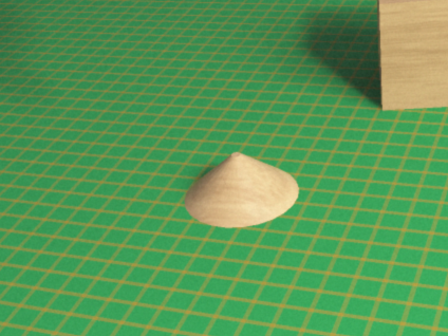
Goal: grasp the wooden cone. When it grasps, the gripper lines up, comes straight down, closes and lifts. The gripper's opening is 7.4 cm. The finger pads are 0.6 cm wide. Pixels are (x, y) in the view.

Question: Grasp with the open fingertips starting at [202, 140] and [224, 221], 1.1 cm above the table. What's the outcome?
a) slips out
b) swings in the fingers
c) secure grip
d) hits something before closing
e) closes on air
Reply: a
